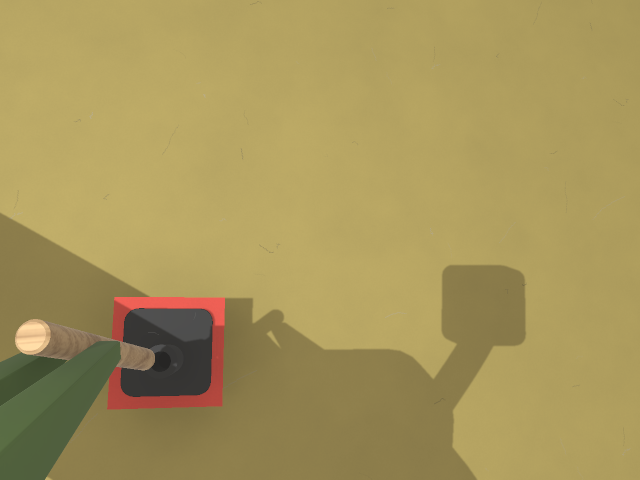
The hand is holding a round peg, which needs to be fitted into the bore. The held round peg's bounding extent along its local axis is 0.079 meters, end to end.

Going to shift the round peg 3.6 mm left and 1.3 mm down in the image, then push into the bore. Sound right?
No. That move goes the wrong way. Swing the round peg's back end 10.3° right and 5.1° down in the image, pivoting on its tip. Shift the round peg 3.6 mm right and 1.3 mm down in the image. Then slide it straight in.
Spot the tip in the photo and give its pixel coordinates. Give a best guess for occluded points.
(144, 359)
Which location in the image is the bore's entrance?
(160, 361)
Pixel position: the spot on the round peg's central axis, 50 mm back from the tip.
(87, 347)
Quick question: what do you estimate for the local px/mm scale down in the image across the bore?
2.6
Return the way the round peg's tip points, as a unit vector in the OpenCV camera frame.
[0.00, 0.28, 0.96]
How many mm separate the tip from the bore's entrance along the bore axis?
Unclear from nearly end-on: probably 7 to 30 mm. A look from the side would help.
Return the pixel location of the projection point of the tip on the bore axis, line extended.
(155, 363)
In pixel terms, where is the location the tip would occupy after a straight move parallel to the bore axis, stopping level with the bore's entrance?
(151, 358)
